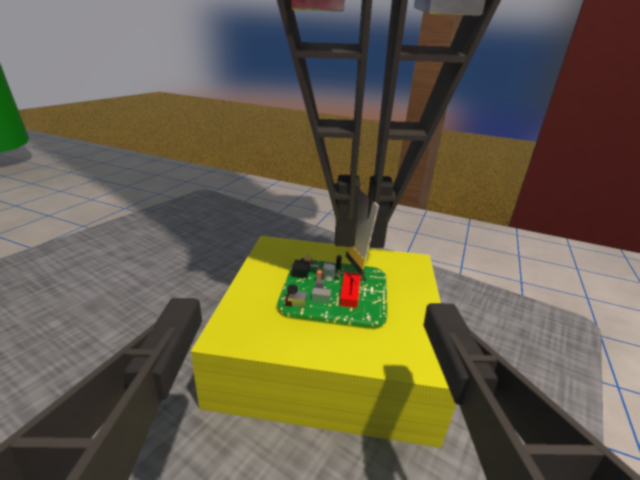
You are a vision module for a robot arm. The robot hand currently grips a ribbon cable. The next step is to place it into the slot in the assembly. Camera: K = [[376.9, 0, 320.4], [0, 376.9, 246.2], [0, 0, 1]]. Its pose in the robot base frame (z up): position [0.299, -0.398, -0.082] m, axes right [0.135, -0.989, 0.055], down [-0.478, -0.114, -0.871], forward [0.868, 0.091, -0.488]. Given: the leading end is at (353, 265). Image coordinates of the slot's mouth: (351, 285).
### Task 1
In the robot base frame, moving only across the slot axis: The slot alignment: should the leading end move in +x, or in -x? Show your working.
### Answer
Move right ≈ 0.0 mm, along [0.00, -1.00, 0.00]
Move away from the camera ≈ -5.0 mm, along [1.00, 0.00, 0.00]
x: 0.0 × 0.0 + -5.0 × 1.0 = -5.0 mm
=> -x
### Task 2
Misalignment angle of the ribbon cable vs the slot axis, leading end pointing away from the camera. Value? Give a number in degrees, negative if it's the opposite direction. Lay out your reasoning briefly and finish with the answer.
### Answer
If it were straight, the ribbon cable would be seen about 58° from end-on
It's seen about 52° from end-on
Its rear end leans 58 - 52 = 6° toward the camera, so its leading end points away from the camera
=> 6
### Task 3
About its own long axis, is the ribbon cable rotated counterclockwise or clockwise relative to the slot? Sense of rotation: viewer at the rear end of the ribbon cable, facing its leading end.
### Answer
Counterclockwise
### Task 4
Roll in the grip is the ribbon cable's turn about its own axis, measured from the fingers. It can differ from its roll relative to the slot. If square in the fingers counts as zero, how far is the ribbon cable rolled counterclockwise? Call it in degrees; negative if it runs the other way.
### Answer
29
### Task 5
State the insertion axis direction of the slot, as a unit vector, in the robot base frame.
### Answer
[0.00, 0.00, -1.00]
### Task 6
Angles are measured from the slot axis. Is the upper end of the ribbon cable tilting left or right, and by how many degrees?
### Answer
Right, 5 degrees
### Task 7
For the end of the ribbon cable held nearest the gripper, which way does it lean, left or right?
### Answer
right
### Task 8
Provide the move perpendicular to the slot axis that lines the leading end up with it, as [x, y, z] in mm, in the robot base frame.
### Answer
[-5.0, 0.0, 0.0]
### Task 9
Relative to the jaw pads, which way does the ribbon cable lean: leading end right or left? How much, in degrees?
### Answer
Left, 6°
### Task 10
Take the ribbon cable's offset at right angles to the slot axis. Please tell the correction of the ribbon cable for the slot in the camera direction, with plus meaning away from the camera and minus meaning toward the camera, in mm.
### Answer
-5.0 mm
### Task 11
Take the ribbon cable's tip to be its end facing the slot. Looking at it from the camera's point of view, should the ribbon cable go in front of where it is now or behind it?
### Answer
front
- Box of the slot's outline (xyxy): [348, 276, 353, 294]
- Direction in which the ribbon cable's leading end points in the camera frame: [-0.12, 0.80, 0.58]
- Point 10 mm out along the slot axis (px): (352, 269)
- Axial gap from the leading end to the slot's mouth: 9.4 mm
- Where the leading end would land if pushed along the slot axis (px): (351, 280)
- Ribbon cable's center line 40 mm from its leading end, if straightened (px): (361, 194)
